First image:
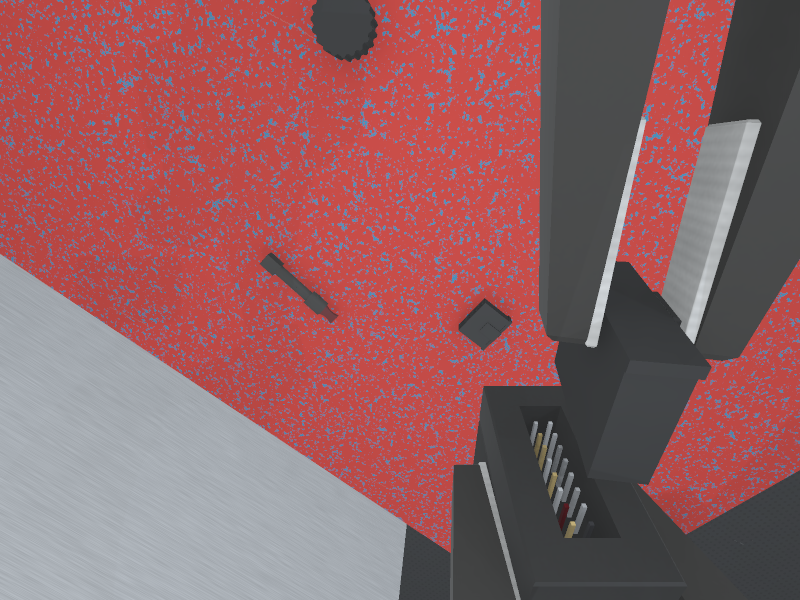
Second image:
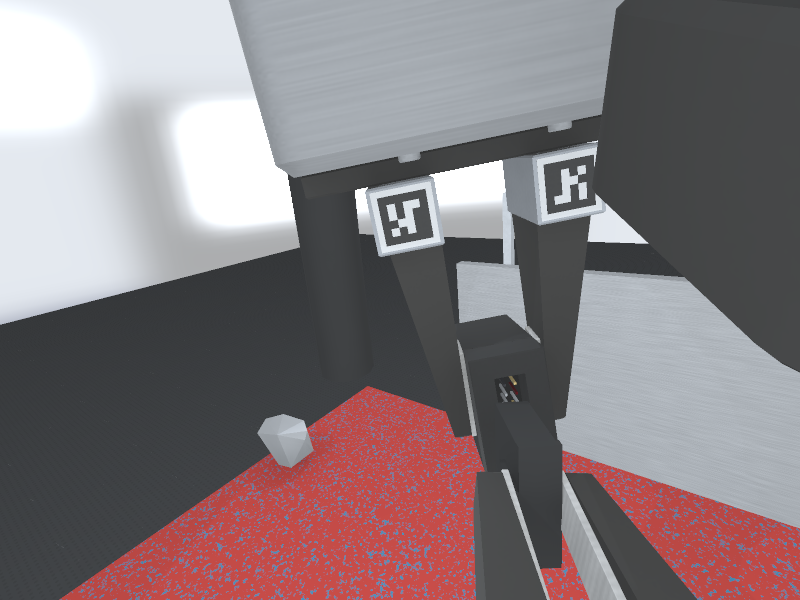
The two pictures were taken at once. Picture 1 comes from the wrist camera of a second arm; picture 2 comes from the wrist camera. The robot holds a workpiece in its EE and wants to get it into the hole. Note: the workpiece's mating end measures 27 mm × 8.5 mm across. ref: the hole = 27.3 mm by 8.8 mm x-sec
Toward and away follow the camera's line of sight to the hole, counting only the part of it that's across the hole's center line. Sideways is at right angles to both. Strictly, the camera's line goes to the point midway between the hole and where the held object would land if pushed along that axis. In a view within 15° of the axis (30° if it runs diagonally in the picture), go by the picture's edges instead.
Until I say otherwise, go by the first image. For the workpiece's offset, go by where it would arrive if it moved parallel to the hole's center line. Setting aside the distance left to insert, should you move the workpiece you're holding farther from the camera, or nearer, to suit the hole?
Nearer

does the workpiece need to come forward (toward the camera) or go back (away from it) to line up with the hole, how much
forward, 4.5 mm

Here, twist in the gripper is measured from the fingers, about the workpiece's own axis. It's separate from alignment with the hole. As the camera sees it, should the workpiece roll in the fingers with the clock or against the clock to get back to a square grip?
with the clock

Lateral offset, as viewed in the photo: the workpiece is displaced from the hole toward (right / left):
Right

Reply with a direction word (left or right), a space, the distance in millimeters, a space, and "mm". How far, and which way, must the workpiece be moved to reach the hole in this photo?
left 2.5 mm

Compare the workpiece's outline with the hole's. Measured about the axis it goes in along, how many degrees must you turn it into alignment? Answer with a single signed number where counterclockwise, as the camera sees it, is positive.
+8.0 degrees
